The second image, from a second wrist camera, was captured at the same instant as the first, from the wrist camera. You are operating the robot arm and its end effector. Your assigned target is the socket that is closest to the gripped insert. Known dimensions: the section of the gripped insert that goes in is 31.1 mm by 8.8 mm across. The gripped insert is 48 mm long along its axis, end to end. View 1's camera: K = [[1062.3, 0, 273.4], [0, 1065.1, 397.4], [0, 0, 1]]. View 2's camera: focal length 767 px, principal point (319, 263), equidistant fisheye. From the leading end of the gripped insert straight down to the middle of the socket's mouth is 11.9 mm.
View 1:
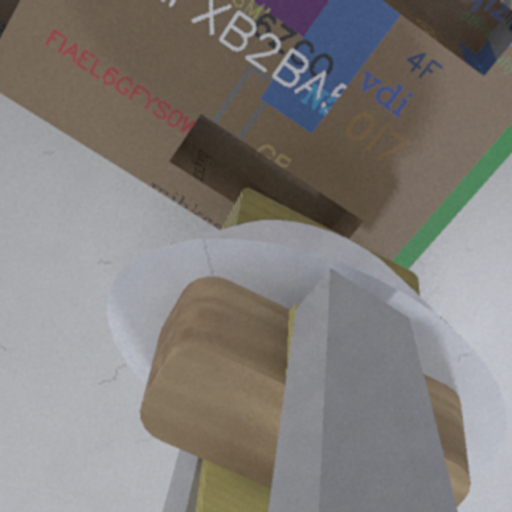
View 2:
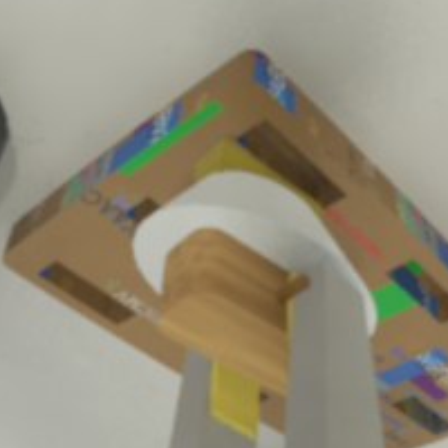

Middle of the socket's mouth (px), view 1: (267, 191)
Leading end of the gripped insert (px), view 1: (319, 251)
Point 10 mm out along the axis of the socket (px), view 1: (264, 220)
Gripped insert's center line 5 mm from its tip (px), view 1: (318, 267)
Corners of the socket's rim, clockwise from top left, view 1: (201, 113), (364, 221), (328, 263), (168, 161)
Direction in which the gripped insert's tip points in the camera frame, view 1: [0.06, -0.62, 0.78]
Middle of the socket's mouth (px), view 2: (293, 168)
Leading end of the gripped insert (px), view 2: (261, 182)
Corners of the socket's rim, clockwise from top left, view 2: (234, 139), (265, 118), (347, 195), (317, 212)
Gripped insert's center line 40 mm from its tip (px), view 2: (261, 321)
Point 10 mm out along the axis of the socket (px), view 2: (292, 196)
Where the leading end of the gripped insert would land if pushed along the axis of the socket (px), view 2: (263, 148)
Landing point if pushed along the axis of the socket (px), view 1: (319, 216)
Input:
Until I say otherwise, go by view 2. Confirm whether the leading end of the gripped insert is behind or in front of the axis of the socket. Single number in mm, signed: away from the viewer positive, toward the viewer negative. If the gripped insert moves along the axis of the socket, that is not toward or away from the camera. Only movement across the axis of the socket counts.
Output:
-6.2
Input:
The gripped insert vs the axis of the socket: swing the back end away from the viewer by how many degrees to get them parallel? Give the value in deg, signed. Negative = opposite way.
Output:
+1
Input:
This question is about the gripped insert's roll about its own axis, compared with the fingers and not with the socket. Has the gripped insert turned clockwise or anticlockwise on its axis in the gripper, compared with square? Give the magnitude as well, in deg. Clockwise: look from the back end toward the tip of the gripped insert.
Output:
Anticlockwise, 6°
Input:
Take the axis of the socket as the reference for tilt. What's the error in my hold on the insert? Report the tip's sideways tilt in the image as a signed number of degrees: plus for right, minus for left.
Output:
-2°
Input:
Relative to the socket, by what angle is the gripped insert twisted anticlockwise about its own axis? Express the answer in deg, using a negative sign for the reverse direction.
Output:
+6
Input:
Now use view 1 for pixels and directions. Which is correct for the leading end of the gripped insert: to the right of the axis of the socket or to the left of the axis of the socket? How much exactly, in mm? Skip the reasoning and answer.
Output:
Right, 8.8 mm
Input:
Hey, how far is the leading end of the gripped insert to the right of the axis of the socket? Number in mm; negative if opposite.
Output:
+8.8
